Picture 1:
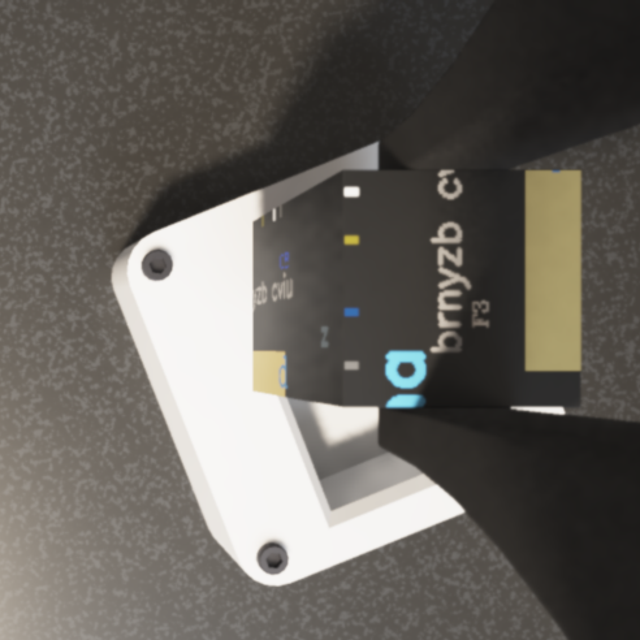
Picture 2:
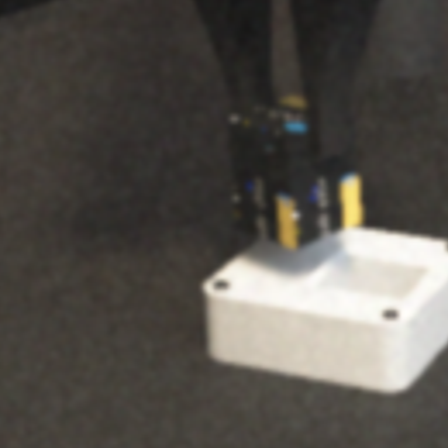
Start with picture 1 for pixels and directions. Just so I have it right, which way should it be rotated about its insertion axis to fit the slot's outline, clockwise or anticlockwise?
Anticlockwise
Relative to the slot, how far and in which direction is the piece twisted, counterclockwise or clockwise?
It's twisted 22° clockwise.
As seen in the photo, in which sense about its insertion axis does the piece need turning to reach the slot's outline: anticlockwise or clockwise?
anticlockwise
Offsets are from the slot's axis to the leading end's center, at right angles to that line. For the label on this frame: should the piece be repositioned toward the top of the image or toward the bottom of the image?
Bottom
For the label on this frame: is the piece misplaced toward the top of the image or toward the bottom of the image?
Top
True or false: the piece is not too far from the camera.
True
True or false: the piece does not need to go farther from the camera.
False
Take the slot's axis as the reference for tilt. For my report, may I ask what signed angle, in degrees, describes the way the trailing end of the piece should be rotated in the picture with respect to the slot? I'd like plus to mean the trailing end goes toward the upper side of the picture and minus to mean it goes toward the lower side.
-3°
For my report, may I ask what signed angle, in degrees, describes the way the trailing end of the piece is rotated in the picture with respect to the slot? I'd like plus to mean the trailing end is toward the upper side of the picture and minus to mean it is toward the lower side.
+3°
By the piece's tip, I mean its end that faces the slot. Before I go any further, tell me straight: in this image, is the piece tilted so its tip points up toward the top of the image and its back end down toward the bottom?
No
